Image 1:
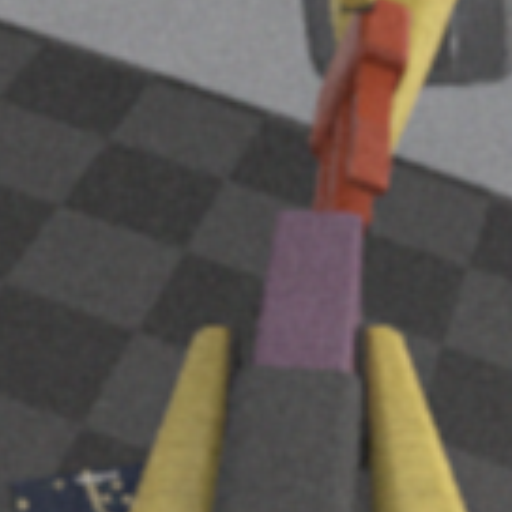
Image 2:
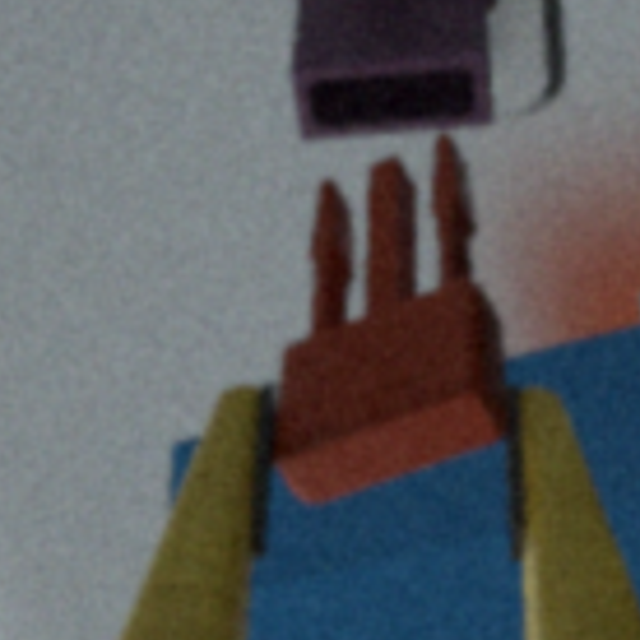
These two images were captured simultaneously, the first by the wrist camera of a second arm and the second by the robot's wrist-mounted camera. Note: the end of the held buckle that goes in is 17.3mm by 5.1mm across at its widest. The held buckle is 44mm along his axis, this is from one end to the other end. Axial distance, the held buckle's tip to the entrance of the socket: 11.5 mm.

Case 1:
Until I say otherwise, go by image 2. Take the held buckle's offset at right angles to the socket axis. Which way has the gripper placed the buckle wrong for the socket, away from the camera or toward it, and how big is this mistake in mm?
Away from the camera, 2.6 mm.
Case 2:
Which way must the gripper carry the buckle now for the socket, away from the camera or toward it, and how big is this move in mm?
Toward the camera, 2.6 mm.
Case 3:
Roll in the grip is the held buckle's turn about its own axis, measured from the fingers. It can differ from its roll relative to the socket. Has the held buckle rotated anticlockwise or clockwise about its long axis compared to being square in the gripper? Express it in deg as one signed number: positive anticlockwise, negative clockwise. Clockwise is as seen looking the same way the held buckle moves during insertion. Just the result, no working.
27
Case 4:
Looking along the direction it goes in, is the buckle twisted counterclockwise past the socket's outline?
Yes.
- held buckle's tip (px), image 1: (346, 228)
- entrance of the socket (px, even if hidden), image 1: (318, 284)
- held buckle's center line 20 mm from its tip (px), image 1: (355, 141)
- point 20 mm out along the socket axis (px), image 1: (330, 189)
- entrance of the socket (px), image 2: (393, 98)
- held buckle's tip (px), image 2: (393, 174)
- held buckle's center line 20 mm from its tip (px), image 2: (391, 286)
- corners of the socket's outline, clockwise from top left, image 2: (306, 81), (474, 66), (478, 115), (314, 129)
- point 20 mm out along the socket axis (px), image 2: (391, 199)
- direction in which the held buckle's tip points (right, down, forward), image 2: [-0.01, -0.70, 0.72]
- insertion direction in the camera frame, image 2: [-0.01, -0.70, 0.72]
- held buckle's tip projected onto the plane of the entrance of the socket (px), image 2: (394, 118)
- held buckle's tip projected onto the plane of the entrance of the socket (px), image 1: (340, 284)
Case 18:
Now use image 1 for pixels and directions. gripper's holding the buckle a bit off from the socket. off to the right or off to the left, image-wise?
to the right
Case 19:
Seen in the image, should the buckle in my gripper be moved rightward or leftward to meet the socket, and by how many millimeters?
Leftward, 2.6 mm
